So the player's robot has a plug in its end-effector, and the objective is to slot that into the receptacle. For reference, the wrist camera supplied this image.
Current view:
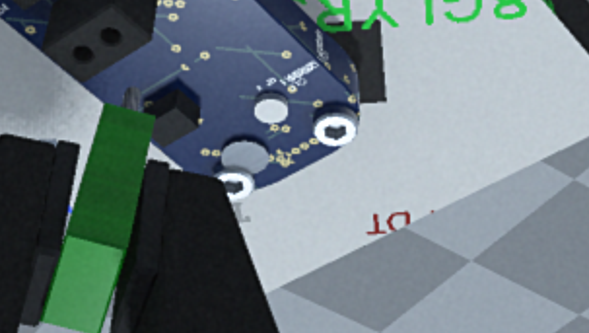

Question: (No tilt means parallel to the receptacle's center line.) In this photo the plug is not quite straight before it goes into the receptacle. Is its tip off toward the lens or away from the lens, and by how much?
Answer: Away from the lens, 14°

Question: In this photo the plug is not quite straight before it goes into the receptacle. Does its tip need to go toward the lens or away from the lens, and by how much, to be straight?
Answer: Toward the lens, 14°

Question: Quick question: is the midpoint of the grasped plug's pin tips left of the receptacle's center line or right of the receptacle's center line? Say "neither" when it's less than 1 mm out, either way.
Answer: Right

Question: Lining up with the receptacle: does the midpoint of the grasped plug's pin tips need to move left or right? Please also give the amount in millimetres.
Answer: Left, 5.5 mm

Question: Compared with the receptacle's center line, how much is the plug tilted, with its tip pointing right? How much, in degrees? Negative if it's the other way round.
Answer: 3

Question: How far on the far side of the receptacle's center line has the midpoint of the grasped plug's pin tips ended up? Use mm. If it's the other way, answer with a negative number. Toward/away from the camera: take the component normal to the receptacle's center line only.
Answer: -1.3

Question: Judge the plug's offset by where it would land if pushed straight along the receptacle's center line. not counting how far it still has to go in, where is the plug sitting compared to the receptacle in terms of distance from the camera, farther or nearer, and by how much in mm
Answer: nearer, 1.3 mm

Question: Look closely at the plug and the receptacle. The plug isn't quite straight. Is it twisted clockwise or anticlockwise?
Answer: anticlockwise
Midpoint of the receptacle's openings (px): (95, 46)
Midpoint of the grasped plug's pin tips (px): (127, 111)
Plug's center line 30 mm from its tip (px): (87, 266)
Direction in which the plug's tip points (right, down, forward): [0.01, -0.36, 0.93]
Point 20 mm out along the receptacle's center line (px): (71, 160)
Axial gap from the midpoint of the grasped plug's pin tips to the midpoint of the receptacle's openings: 11.8 mm
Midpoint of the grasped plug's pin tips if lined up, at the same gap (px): (82, 110)
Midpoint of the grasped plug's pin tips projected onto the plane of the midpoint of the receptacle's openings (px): (138, 46)
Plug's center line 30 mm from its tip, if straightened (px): (92, 321)
